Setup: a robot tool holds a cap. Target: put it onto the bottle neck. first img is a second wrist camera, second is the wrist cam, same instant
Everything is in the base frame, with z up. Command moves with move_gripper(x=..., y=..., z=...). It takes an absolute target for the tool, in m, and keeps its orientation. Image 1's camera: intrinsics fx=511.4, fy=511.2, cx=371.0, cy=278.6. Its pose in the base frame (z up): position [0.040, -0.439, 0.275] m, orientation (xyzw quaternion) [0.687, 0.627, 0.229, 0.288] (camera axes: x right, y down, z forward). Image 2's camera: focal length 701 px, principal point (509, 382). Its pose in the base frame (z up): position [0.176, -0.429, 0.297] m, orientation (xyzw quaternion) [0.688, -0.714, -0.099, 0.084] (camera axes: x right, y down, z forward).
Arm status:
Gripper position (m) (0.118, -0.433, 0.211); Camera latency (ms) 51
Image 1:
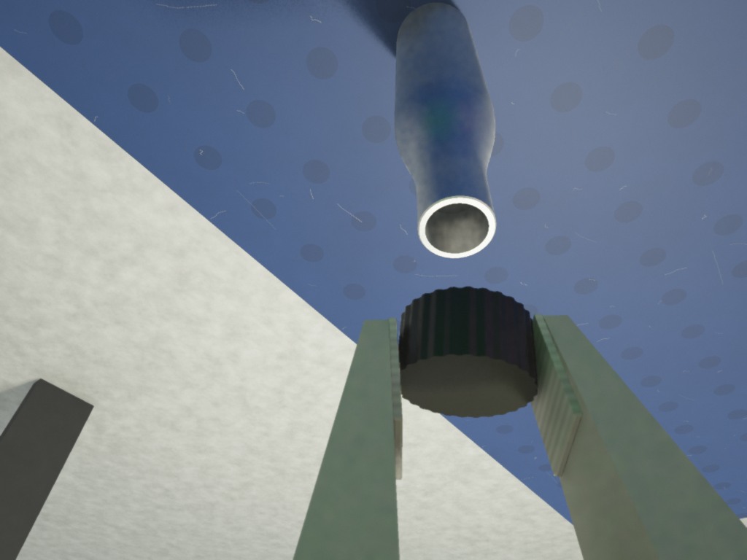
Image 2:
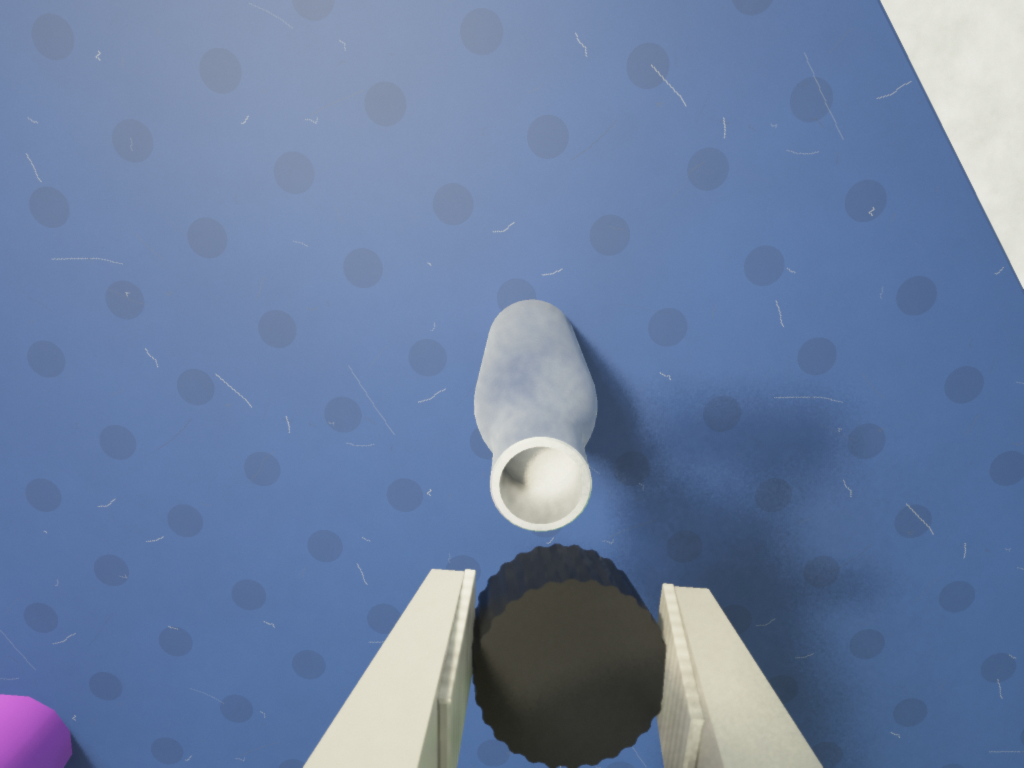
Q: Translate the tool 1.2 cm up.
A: move_gripper(x=0.118, y=-0.433, z=0.223)
